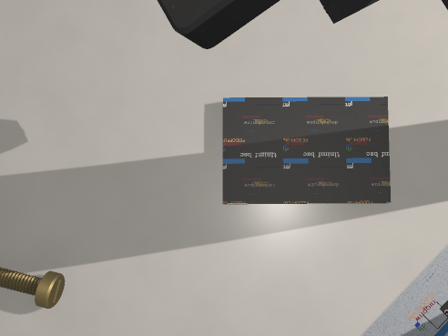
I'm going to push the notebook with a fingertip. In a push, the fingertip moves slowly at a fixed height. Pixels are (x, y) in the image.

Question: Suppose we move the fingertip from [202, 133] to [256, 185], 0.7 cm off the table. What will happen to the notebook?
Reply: It slides, and turns counterclockwise by about 25° (seen from above).
